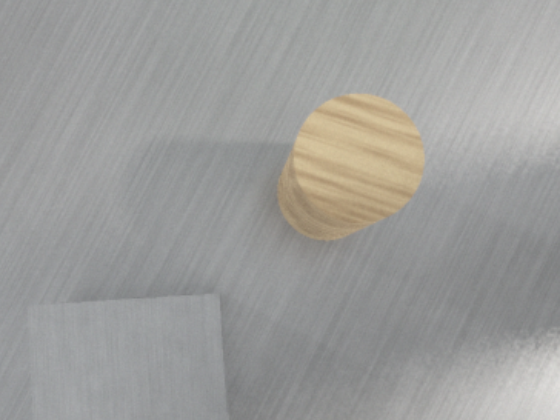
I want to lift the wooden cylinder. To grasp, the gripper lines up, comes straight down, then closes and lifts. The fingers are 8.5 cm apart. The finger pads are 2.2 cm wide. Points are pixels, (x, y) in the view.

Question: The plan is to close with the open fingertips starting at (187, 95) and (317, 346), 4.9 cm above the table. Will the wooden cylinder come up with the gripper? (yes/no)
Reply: no
